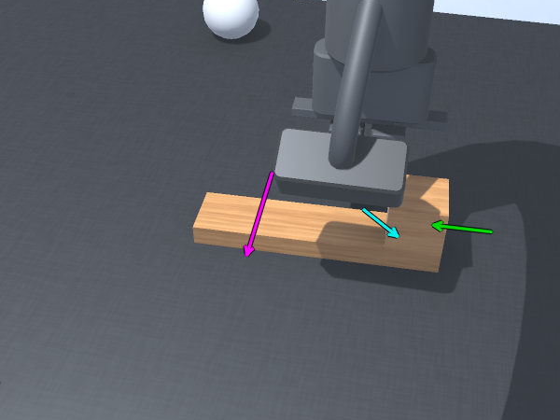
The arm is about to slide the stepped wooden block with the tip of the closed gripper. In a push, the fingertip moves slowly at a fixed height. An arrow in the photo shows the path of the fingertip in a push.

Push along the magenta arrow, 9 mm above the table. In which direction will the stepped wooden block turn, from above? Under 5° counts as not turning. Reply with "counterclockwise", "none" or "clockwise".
counterclockwise
